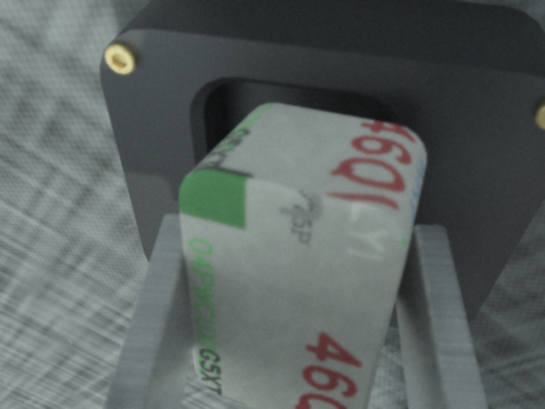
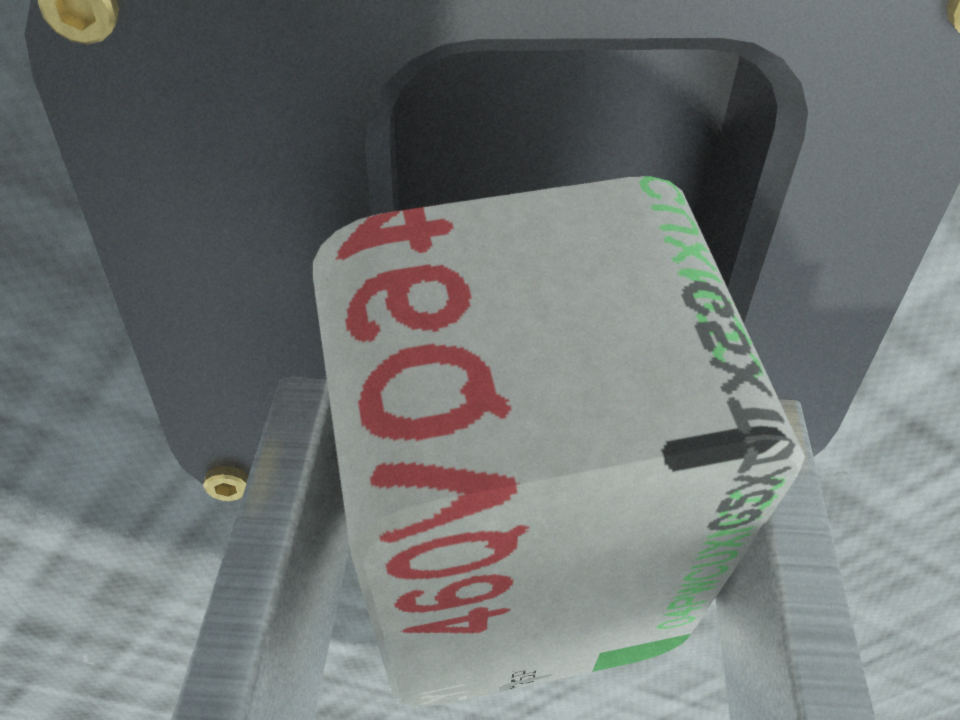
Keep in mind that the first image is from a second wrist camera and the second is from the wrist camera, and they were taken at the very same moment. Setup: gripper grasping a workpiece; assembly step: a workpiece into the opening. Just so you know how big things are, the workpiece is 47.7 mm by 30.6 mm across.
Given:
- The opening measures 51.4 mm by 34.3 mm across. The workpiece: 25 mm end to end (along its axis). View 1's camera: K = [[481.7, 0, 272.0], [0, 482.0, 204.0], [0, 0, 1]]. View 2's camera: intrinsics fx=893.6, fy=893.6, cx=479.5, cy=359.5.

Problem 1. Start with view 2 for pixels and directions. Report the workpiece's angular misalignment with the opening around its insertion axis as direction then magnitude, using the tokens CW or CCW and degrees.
CCW 2
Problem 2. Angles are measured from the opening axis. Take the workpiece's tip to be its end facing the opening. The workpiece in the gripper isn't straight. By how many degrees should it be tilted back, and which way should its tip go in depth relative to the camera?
11°, tip away from the camera
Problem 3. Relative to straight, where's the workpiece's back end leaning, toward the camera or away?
It's leaning away from the camera.
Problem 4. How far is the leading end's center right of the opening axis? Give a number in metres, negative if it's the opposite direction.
-0.0078
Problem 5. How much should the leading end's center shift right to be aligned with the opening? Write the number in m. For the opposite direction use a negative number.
+0.0078
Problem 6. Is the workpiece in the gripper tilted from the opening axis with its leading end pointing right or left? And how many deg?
Left, 7°
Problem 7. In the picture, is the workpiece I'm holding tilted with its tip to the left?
Yes
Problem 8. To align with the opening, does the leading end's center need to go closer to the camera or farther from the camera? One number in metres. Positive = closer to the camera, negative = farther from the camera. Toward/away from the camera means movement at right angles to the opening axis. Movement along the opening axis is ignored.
+0.0008
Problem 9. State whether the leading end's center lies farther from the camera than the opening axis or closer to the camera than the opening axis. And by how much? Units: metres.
Farther, 0.0008 m
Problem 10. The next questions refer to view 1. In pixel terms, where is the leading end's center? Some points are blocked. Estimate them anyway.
(322, 230)
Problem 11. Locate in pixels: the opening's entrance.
(288, 205)
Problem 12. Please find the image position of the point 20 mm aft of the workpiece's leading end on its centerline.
(287, 303)
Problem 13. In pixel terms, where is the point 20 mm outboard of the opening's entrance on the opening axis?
(267, 284)
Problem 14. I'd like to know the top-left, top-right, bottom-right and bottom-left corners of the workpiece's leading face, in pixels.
(251, 100), (428, 132), (379, 335), (249, 296)
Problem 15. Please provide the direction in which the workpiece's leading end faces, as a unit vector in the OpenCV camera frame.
[0.35, -0.53, 0.78]
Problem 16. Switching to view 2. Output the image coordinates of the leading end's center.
(497, 364)
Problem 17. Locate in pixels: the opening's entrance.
(567, 298)
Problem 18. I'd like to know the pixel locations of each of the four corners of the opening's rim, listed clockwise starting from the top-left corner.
(383, 63), (805, 60), (686, 449), (407, 458)
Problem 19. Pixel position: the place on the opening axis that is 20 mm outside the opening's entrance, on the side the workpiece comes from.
(596, 455)
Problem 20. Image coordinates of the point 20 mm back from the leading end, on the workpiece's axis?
(548, 556)
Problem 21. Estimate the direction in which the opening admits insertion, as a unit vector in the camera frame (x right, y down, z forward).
[-0.06, -0.72, 0.69]
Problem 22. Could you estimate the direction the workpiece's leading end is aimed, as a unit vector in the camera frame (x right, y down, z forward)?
[-0.21, -0.81, 0.54]
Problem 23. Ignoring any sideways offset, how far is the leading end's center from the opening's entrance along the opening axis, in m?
0.0070 m
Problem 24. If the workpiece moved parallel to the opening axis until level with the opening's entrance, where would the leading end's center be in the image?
(492, 314)
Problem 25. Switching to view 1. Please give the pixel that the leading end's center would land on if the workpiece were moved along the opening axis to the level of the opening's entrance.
(326, 204)
